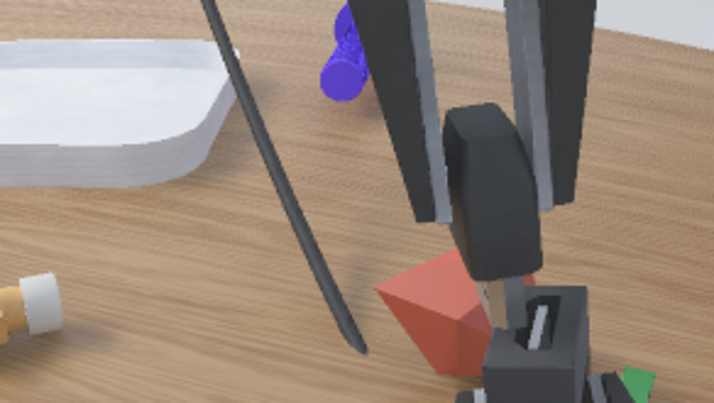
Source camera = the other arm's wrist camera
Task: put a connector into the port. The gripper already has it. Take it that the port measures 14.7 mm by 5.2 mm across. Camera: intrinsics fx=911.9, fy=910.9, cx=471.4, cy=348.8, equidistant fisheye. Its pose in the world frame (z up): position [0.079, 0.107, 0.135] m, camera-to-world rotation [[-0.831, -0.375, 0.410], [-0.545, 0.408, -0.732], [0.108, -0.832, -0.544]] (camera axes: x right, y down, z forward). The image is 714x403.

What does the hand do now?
Roll the connector 22° clockwise, as seen from its back end. Move the connector 5 mm right and 1 mm towards the camera. Then slide it straight in.
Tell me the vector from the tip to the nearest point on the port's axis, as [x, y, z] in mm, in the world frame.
[-4.8, -1.7, 1.1]
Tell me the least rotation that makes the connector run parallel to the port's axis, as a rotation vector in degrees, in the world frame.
[0, 0, 0]
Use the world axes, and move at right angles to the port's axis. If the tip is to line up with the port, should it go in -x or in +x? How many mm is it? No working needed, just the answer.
5 mm -x
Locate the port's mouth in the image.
(537, 321)
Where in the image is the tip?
(499, 306)
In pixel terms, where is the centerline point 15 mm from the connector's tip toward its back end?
(489, 208)
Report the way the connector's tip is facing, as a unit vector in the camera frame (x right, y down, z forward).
[0.10, 0.84, 0.54]
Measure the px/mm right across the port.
7.2
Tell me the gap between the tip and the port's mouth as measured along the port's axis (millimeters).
2
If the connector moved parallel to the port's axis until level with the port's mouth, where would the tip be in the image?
(501, 320)
